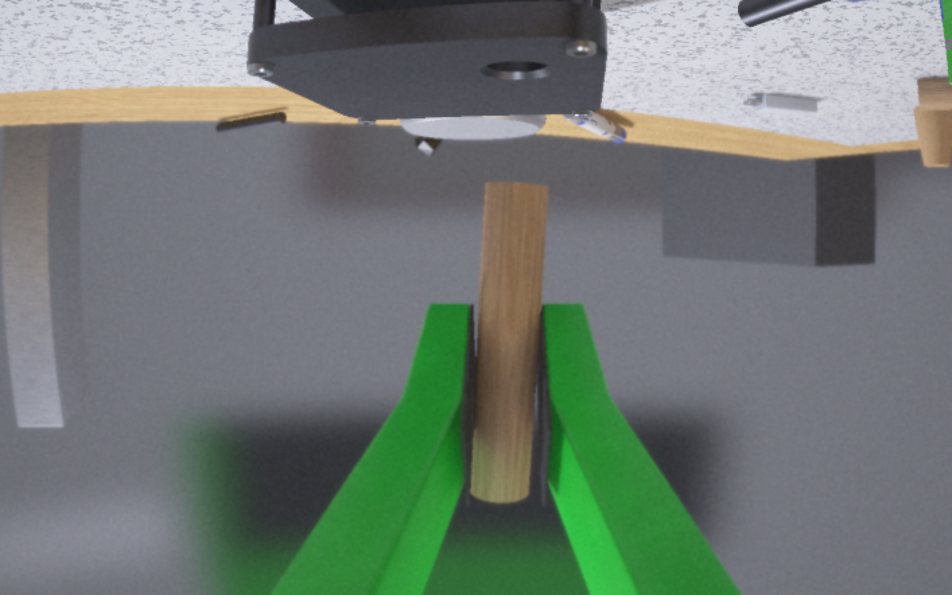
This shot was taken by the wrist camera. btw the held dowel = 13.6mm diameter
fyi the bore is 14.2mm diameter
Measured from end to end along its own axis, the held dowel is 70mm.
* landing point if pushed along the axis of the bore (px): (517, 65)
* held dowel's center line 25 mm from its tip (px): (510, 300)
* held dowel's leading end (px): (517, 185)
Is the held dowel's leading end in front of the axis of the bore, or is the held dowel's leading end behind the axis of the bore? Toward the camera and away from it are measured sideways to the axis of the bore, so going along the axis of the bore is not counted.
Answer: in front
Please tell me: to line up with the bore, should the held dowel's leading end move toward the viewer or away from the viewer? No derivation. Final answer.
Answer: away
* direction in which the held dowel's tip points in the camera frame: [0.06, -1.00, -0.05]
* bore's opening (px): (517, 70)
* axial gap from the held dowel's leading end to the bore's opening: 27 mm
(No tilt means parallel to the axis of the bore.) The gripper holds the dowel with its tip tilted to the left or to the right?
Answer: The tip is tilted to the right.
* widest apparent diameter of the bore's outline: 62 px
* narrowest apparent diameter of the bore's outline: 15 px
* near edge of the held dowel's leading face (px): (517, 182)
